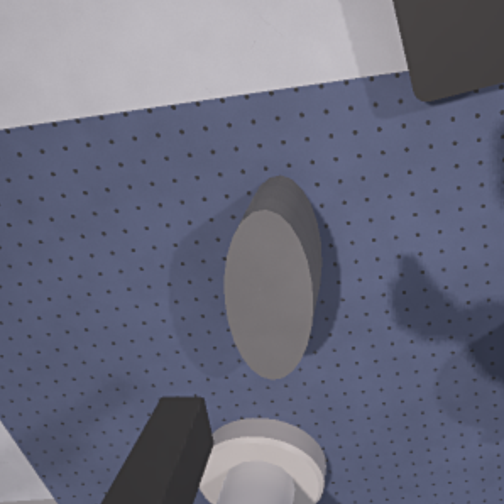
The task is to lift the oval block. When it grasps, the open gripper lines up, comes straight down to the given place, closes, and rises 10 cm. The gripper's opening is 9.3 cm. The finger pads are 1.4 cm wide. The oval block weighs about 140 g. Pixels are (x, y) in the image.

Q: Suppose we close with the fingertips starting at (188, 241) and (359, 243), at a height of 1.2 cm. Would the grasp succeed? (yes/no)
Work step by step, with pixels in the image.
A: Way in: clear.
The fingers overlap it by 3.2 cm from their tips.
Width at the pads: 4.3 cm
Once gripped, the pads press on it head-on.
Weight: about 140 g
Center of mass: (276, 280), 1.8 cm horizontally from the middle of where it's gripped
The pads can hold that.
Answer: yes
